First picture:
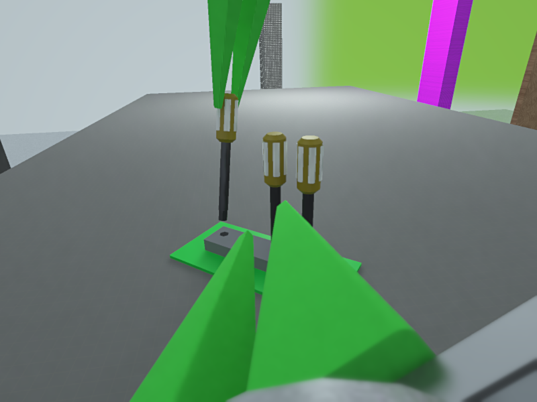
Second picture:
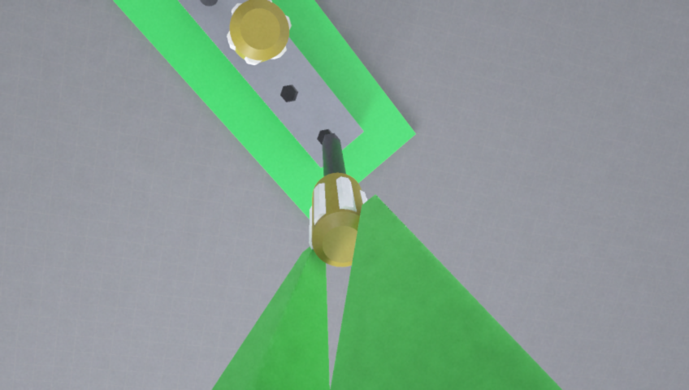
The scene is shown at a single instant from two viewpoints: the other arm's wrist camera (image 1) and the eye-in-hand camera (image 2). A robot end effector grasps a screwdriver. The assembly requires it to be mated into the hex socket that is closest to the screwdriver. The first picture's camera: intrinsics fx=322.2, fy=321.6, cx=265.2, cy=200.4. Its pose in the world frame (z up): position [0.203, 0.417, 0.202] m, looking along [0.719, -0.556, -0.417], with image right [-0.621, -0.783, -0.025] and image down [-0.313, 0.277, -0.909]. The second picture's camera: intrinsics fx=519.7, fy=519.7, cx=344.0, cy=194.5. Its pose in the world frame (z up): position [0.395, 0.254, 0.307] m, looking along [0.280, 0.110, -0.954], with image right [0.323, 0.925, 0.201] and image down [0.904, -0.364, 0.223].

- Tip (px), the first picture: (222, 219)
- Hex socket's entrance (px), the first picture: (224, 234)
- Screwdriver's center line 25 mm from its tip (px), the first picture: (223, 194)
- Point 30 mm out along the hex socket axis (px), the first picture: (221, 205)
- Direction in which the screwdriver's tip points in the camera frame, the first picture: [-0.07, 0.96, 0.25]
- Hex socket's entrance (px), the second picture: (325, 137)
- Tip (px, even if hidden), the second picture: (331, 141)
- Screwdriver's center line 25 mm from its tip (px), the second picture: (332, 155)
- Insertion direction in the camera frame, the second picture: [-0.20, -0.22, 0.95]
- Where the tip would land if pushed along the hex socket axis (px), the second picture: (325, 137)
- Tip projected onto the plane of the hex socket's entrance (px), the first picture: (224, 234)
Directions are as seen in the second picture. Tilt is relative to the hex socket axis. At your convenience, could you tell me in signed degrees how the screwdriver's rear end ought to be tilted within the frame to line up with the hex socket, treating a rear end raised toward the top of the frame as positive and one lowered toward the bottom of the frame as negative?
+7°
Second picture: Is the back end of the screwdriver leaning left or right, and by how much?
Left, 8°
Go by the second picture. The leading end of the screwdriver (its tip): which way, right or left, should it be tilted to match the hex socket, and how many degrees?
Left, 8°
